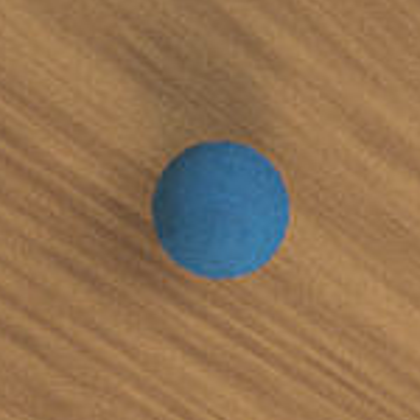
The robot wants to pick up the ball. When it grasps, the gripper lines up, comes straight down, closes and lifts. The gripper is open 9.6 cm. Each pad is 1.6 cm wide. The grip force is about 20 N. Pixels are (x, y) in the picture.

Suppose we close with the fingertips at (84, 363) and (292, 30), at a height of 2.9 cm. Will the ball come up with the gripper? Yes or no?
No
